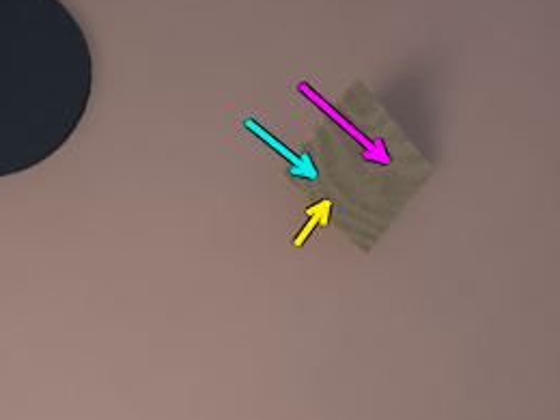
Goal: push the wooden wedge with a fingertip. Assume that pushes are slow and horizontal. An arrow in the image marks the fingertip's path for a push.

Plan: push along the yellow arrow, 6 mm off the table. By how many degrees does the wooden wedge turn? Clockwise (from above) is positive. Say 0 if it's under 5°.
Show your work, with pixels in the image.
The push goes from [297, 243] to [326, 203].
In the image, it goes mostly up.
The center of mass is at [349, 164]. Projected to the push's height, it's at [349, 169].
The push's line passes through the center of mass.
Pushing up, through the center of mass, slides it with almost no turn.
Answer: 0
